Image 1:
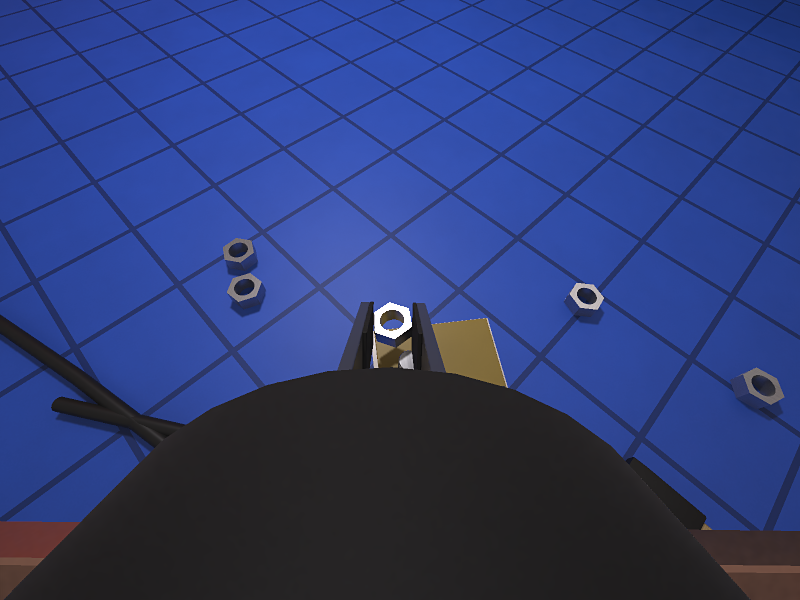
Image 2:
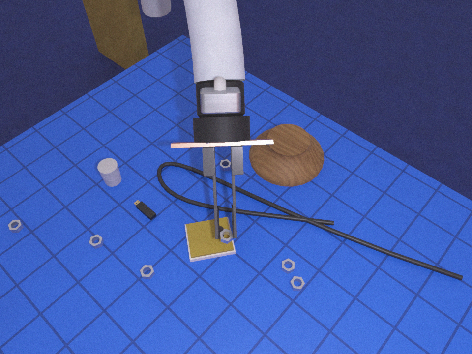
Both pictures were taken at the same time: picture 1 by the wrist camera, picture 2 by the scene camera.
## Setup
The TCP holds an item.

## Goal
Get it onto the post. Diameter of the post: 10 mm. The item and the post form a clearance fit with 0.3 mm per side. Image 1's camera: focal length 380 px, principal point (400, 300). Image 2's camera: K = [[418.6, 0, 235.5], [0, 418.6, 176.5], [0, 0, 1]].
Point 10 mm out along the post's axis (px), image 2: (219, 225)
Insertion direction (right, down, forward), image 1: [-0.03, 0.51, 0.86]
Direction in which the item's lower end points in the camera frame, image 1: [0.06, 0.56, 0.83]
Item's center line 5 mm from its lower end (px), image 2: (226, 236)
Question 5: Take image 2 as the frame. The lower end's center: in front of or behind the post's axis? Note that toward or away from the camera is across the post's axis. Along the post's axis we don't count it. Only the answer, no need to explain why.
In front
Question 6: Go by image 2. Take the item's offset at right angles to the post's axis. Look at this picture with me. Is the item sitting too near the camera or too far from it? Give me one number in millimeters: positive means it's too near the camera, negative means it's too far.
+14.3 mm
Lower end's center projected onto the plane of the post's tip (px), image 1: (393, 330)
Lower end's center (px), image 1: (393, 329)
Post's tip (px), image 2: (220, 229)
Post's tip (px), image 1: (409, 360)
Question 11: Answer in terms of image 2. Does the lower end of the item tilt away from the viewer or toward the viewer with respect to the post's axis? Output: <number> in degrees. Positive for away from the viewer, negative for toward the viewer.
+3
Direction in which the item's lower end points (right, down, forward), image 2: [-0.08, 0.56, 0.82]
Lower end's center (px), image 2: (226, 237)
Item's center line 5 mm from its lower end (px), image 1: (392, 324)
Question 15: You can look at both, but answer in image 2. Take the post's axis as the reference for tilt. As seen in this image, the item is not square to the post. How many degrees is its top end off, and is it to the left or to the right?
5 degrees, to the right
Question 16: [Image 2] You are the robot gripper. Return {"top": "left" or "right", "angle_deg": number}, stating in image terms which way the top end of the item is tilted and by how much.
{"top": "right", "angle_deg": 5}
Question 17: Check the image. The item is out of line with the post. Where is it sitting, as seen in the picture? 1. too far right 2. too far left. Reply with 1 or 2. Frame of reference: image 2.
1
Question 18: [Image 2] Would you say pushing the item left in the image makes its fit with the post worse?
No
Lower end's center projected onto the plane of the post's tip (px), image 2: (226, 238)
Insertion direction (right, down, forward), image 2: [0.01, 0.60, 0.80]
